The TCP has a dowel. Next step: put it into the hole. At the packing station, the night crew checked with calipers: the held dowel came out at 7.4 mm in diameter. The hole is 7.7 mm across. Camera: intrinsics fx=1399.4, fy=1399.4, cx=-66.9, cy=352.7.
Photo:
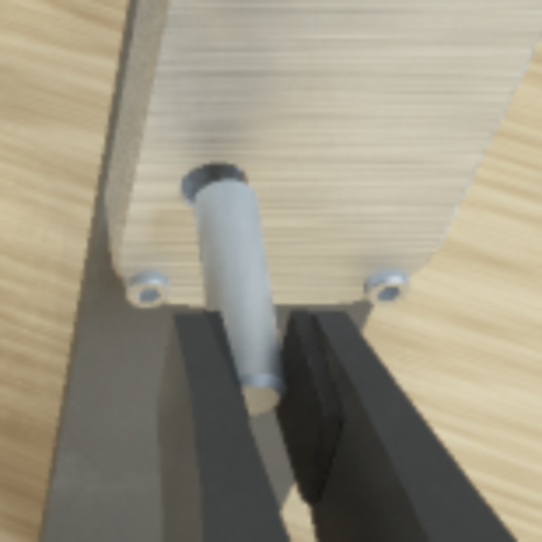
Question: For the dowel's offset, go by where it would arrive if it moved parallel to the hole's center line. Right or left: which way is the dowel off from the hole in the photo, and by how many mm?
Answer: Right, 1.1 mm
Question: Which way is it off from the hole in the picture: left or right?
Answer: Right
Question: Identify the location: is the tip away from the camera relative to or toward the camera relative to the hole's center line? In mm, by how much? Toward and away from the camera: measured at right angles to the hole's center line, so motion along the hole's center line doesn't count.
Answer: 2.8 mm toward
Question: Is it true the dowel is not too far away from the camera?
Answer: Yes
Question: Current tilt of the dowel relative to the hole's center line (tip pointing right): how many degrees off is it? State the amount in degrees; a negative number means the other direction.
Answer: +2
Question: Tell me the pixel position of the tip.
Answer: [223, 196]
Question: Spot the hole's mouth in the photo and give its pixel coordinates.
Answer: [212, 186]
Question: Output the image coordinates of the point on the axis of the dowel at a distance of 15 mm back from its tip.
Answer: [237, 294]
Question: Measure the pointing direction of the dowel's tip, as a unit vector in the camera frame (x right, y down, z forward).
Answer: [0.02, -0.81, 0.59]
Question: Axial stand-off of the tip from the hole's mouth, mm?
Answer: 4.2 mm
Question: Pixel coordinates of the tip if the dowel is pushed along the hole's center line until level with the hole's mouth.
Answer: [218, 170]
